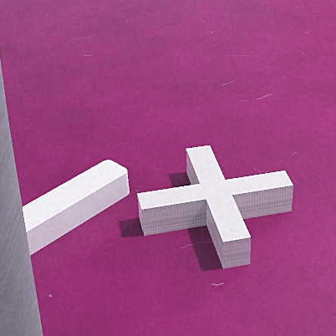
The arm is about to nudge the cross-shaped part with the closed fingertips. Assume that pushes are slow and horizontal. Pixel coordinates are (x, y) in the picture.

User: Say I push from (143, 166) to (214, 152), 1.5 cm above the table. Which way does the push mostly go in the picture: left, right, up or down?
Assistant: right

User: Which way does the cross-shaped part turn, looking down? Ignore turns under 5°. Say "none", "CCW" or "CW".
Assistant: CW
